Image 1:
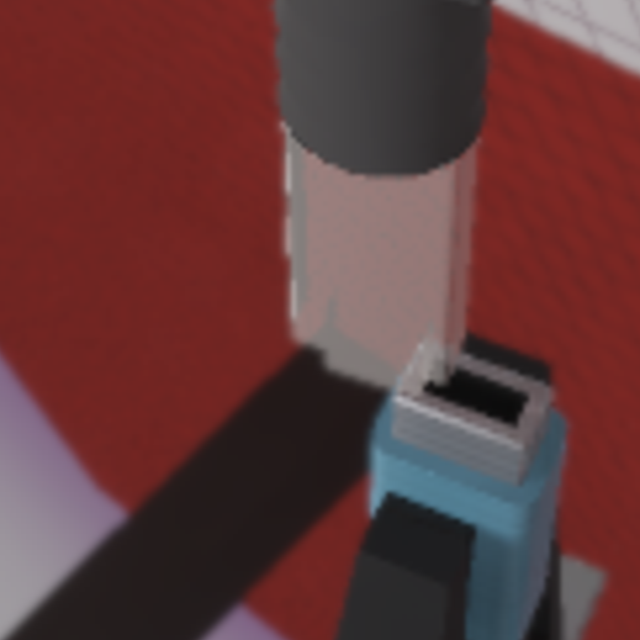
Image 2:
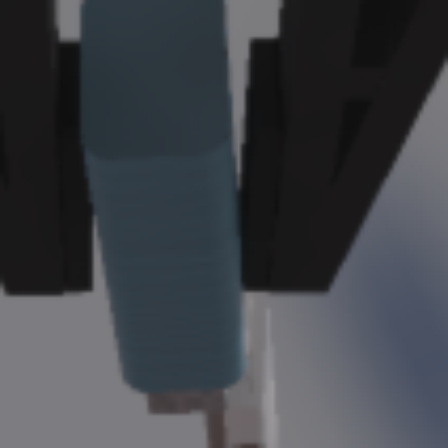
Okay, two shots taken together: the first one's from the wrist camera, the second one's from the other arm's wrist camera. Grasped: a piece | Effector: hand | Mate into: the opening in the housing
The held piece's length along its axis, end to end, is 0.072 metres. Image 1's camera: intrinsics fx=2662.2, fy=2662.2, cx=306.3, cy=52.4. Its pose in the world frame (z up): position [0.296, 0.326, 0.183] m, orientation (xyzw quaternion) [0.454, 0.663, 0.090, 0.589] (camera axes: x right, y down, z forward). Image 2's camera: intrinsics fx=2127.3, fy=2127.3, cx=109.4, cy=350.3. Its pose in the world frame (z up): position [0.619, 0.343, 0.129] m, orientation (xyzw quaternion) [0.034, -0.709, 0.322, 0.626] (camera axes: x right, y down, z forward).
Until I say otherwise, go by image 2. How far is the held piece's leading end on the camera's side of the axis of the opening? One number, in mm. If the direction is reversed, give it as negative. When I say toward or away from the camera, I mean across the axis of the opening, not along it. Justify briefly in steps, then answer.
Image 2: leading end at (232, 308), opening at (187, 352)
Image 1: leading end at (378, 370), opening at (473, 391)
Let g be the gap along the axis, d the offset away from image 2's camera, and s the offset to the right in image 2
s ≈ 3.7 mm
In image 2 it looks -3.0 mm out along the axis: 0.51 g - 0.86 d + 0.02 s = -3.0
In image 1 it looks 0.9 mm out along the axis: 0.47 g + 0.31 d - 0.82 s = 0.9
Solving: g = 4.3 mm, d = 6.1 mm
=> -6.1

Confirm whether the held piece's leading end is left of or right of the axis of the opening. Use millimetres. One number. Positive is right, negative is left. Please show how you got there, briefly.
Leading end at (232, 308), opening at (187, 352)
Gap along the axis ≈ 4.4 mm
Pushed straight in, it lands at (230, 278)
Its miss has a component of 49.9 px right
Scale that way ≈ 13.35 px/mm
Offset = 49.9 / 13.35 = 3.7 mm
=> 3.7

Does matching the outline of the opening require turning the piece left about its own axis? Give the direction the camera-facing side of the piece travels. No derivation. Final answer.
no
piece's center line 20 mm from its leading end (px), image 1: (379, 227)
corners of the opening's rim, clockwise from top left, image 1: (433, 358), (528, 395), (514, 426), (418, 388)
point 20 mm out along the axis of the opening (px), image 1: (485, 253)
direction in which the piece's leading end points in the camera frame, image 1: [0.02, 0.58, 0.82]
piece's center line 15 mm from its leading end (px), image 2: (240, 401)
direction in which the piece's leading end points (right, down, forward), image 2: [-0.10, -0.50, -0.86]
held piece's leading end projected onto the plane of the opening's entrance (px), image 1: (377, 398)

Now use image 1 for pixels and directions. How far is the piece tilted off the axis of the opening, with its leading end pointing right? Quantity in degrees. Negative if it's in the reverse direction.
0
